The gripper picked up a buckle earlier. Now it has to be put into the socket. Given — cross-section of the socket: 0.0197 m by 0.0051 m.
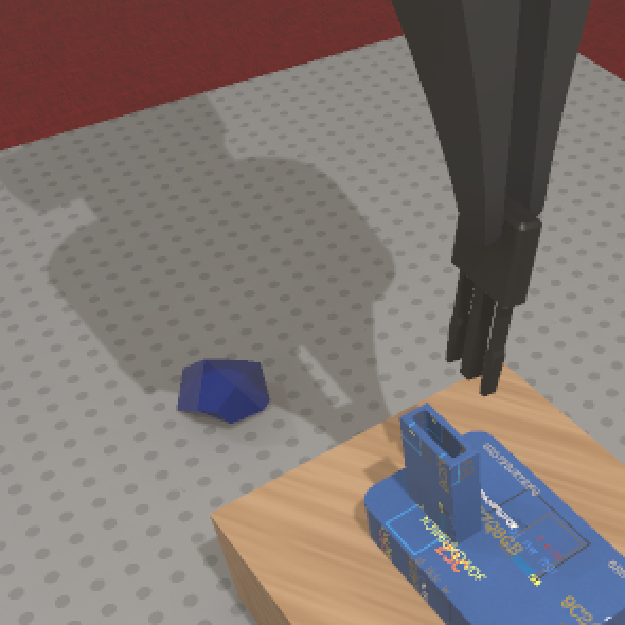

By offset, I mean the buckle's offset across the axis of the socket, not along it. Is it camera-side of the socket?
No.
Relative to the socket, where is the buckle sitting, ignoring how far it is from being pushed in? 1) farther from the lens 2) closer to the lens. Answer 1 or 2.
1
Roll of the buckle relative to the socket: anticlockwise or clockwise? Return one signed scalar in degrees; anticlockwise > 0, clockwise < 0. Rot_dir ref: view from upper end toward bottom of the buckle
-1
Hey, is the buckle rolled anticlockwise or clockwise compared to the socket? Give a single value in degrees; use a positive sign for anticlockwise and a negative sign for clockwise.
-1
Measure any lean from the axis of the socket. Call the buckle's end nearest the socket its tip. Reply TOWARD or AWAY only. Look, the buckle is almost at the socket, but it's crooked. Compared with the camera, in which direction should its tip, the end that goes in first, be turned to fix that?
AWAY
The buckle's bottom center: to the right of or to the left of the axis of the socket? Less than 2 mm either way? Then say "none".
right
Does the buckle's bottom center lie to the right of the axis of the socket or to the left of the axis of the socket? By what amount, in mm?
right, 9.4 mm
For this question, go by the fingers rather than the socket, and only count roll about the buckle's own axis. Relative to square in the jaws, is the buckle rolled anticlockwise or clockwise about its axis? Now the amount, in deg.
clockwise, 9°
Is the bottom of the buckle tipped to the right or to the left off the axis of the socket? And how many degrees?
left, 10°
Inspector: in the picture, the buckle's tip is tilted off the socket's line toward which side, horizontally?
Left
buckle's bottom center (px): [470, 375]
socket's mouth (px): [438, 433]
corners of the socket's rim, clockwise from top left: [410, 417], [425, 409], [467, 449], [452, 458]
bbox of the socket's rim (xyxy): [410, 409, 467, 458]
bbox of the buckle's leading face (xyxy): [444, 354, 496, 397]
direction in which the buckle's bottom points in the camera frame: [-0.16, 0.73, 0.66]
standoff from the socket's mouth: 16.5 mm
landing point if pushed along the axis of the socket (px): [472, 419]
